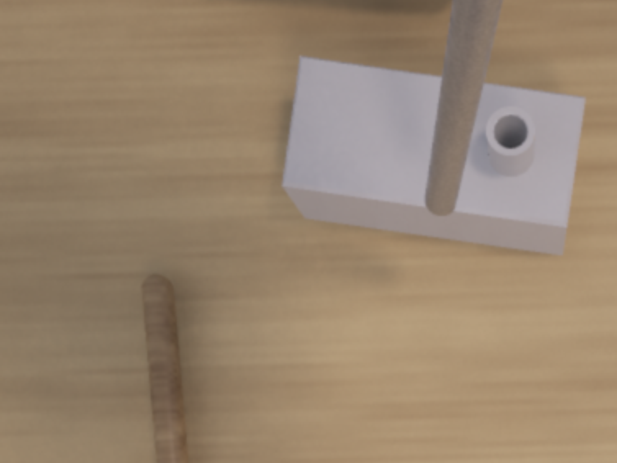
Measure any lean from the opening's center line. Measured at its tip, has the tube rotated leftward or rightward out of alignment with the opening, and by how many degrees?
Leftward, 13°

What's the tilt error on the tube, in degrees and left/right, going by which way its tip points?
13° left

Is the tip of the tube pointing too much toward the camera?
Yes

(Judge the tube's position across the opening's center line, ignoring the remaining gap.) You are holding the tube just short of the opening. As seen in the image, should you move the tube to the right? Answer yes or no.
Yes

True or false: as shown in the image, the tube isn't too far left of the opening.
False

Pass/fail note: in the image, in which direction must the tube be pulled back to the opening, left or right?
Right

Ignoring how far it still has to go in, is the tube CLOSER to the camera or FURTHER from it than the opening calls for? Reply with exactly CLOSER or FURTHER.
CLOSER

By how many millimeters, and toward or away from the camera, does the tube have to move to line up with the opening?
19.5 mm away from the camera.
